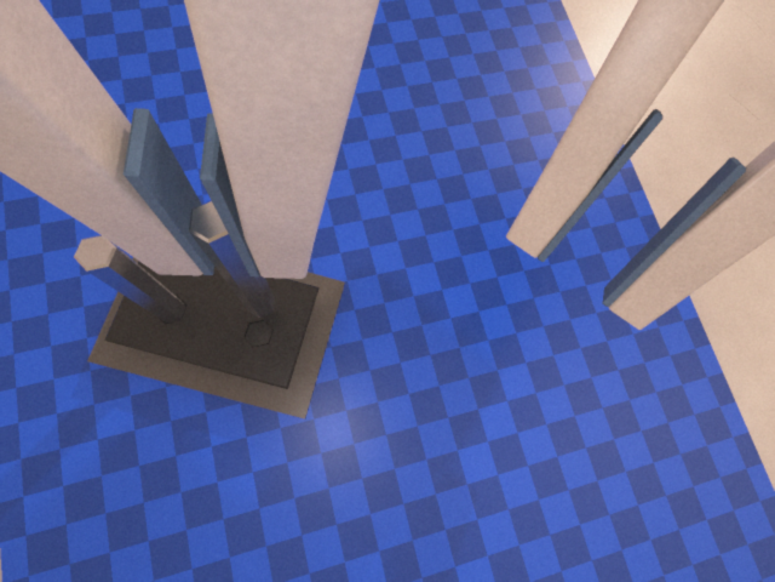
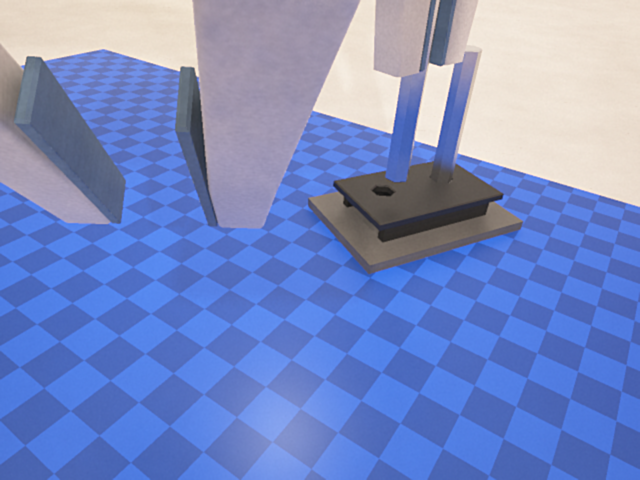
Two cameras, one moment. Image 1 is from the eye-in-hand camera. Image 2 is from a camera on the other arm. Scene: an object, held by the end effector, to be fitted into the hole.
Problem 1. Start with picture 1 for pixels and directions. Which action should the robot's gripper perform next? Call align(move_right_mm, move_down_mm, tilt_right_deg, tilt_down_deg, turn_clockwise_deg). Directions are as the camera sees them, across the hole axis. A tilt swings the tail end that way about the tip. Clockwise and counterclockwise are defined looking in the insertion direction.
align(-1.7, 6.0, 1, 0, 15)
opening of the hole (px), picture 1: [258, 332]
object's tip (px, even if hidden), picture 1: [261, 304]
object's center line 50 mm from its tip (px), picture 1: [216, 229]
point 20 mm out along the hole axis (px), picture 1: [245, 316]
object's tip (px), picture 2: [396, 178]
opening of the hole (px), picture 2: [383, 190]
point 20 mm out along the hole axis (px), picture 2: [391, 134]
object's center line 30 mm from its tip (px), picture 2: [412, 83]
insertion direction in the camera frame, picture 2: [-0.05, 0.81, 0.58]
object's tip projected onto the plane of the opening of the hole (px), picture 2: [393, 199]
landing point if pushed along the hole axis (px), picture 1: [265, 311]
